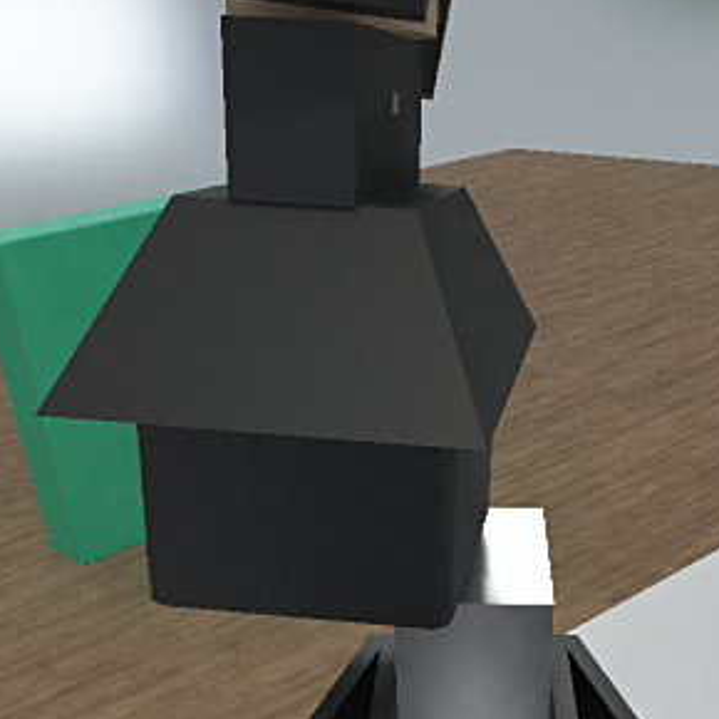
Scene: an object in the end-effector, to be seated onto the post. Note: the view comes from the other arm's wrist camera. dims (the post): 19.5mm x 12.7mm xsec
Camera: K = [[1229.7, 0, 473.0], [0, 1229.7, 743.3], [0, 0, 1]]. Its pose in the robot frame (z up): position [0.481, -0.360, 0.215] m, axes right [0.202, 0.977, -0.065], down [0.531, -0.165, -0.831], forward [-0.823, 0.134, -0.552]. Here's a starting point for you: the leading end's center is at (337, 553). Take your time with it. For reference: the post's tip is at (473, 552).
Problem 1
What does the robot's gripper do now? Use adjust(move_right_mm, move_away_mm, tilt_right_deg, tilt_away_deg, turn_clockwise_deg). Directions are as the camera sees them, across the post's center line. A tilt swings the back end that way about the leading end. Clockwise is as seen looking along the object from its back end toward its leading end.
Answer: adjust(11.3, 5.1, -3, -5, -6)

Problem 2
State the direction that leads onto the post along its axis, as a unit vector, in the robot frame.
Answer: [-0.01, -0.06, -1.00]

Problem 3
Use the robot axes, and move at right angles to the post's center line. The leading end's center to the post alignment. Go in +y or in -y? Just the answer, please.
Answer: +y

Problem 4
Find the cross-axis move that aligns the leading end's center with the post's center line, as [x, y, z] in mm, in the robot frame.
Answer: [-3.4, 11.9, -0.7]

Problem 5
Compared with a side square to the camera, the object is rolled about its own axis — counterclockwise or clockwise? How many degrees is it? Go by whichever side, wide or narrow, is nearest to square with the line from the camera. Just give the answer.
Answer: Clockwise, 12°

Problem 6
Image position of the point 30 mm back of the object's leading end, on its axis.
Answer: (336, 140)

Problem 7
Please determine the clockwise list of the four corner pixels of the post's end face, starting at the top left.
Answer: (404, 508), (542, 508), (553, 603), (393, 603)

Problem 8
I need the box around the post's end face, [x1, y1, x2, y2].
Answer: [393, 508, 553, 603]

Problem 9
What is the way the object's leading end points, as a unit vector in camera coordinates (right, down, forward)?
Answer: [-0.05, 0.88, 0.47]

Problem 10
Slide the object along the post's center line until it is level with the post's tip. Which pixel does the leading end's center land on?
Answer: (339, 581)
